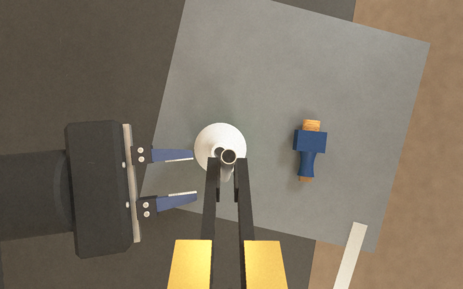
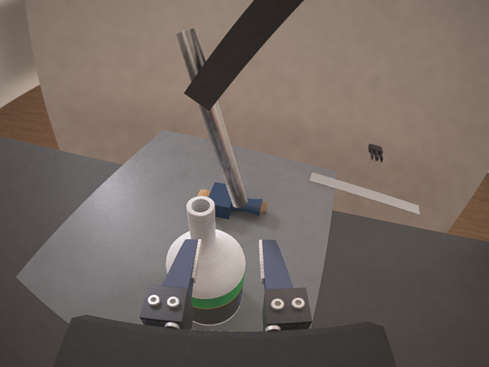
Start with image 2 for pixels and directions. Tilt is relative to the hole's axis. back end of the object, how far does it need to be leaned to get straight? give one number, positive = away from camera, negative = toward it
-4°
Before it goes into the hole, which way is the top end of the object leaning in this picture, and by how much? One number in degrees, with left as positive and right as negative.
16°
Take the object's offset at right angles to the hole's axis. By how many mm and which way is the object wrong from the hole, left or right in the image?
23.5 mm right
